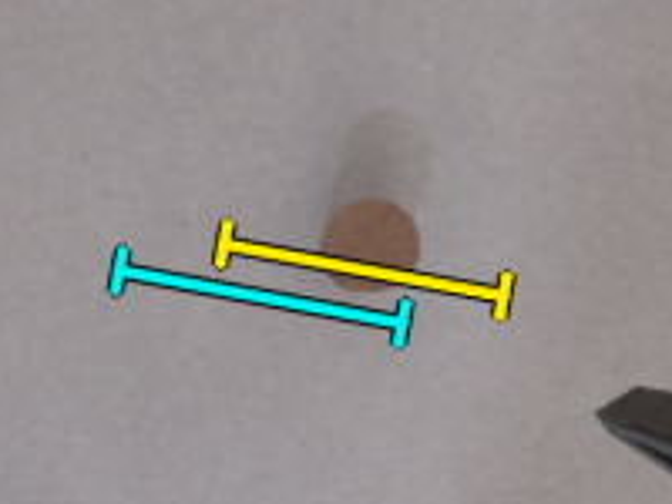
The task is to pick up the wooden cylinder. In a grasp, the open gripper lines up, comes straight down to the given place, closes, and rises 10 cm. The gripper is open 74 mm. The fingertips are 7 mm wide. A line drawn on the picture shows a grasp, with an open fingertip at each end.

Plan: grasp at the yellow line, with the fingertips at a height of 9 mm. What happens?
It's held firmly, and lifts cleanly.
